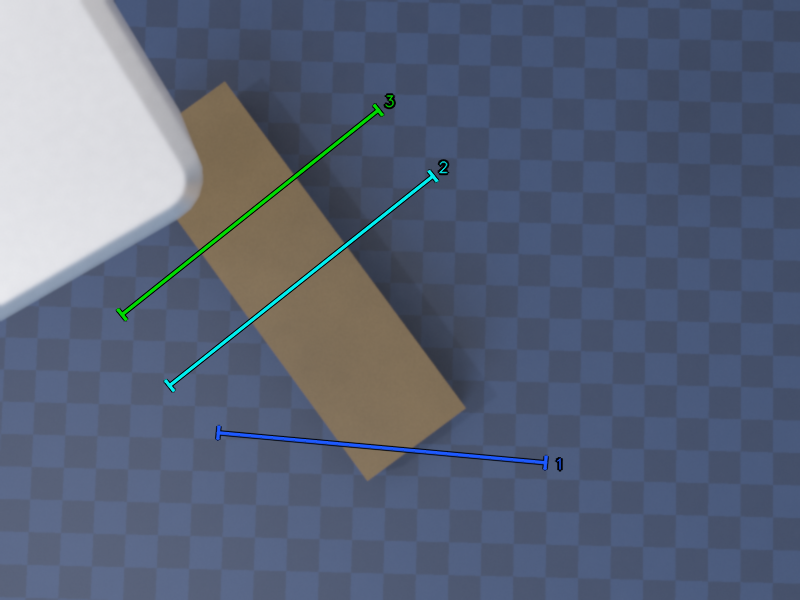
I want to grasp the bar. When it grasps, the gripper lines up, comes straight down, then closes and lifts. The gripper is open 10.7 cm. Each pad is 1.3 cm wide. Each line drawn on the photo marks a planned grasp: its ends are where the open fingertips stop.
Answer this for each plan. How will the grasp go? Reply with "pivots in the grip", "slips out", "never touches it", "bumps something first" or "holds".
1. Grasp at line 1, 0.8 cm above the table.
slips out
